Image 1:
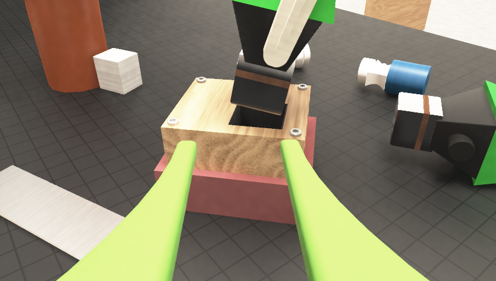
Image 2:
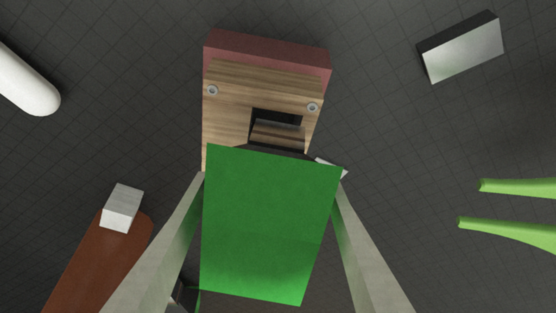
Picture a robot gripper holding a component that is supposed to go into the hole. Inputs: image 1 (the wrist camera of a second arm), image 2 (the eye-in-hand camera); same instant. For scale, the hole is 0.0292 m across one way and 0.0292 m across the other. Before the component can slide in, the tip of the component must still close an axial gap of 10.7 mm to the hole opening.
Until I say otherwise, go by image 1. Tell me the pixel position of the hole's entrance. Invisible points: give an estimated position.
(259, 113)

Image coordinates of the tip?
(258, 99)

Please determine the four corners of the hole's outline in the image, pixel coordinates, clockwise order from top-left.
(240, 100), (286, 104), (280, 128), (230, 124)

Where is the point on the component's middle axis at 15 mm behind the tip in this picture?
(264, 75)

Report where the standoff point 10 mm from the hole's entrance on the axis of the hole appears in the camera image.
(259, 98)

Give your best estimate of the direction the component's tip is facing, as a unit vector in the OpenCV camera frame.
[-0.20, 0.85, 0.50]

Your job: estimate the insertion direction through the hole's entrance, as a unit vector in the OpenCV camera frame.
[0.01, 0.84, 0.55]

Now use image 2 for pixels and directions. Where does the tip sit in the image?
(277, 142)

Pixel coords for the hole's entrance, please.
(273, 131)

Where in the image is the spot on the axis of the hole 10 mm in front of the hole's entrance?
(272, 141)

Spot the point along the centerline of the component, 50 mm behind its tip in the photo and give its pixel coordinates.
(268, 193)

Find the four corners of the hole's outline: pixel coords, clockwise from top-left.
(253, 108), (301, 116), (291, 151), (248, 144)

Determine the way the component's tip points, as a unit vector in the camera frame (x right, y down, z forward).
[0.08, -0.52, 0.85]

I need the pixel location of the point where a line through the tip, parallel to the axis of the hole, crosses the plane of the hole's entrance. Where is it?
(277, 131)

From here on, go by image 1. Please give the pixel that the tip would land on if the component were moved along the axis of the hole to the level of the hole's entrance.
(258, 116)

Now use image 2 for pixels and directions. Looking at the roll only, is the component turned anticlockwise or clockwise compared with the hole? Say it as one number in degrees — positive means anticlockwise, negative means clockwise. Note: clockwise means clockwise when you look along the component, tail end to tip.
2

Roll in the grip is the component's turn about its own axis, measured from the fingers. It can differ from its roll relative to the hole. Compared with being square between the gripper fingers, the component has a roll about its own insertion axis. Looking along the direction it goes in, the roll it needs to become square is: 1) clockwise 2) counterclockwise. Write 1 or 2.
2

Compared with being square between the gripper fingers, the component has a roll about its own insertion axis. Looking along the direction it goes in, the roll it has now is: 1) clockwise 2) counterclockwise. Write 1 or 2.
1

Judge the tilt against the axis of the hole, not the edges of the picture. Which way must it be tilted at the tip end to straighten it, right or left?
left

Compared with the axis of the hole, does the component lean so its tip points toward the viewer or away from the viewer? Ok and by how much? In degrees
Away, 12 degrees

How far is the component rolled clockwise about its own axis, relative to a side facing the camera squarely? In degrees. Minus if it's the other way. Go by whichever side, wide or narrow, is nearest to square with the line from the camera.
0

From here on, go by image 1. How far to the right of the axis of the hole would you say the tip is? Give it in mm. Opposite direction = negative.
-0.4
